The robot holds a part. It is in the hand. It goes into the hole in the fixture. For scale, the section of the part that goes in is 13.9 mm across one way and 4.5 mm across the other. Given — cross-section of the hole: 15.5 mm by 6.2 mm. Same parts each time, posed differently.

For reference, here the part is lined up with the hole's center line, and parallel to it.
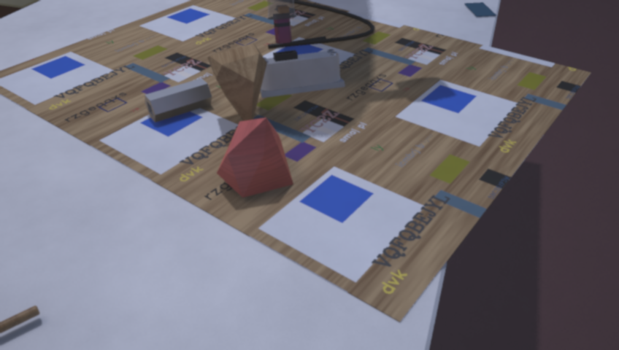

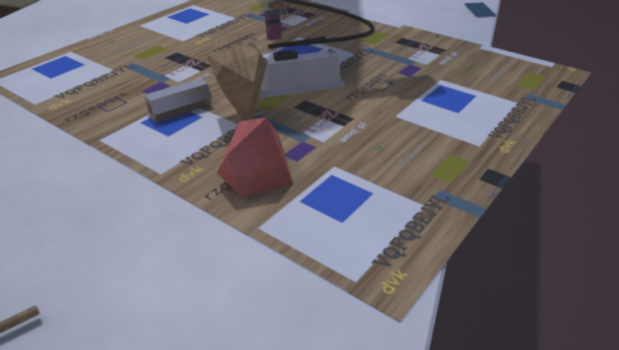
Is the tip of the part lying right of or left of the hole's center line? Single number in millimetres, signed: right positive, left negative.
-7.1
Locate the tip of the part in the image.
(275, 39)
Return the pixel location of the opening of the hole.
(285, 52)
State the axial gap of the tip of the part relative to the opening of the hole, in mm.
10.7 mm

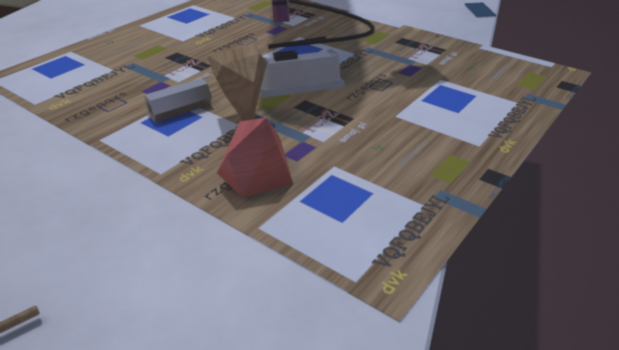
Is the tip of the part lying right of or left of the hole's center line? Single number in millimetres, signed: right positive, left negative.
-0.2
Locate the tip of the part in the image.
(282, 22)
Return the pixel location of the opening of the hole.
(285, 52)
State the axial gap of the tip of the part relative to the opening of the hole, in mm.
24.7 mm

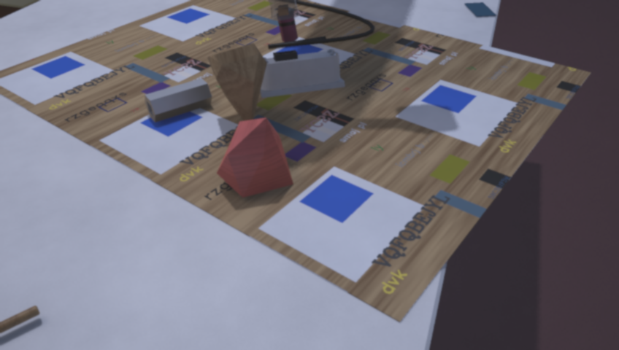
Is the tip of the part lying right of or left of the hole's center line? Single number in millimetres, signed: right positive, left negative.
5.0
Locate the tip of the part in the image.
(290, 40)
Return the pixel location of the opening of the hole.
(285, 52)
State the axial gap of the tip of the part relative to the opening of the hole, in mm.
9.1 mm

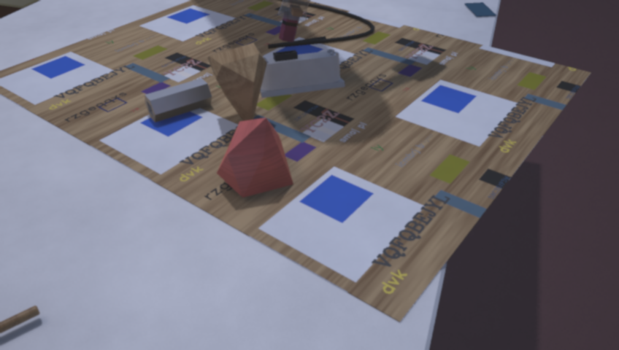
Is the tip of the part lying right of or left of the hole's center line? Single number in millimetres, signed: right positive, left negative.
2.4
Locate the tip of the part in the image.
(286, 40)
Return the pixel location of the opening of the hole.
(285, 52)
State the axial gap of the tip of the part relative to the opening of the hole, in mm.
9.8 mm
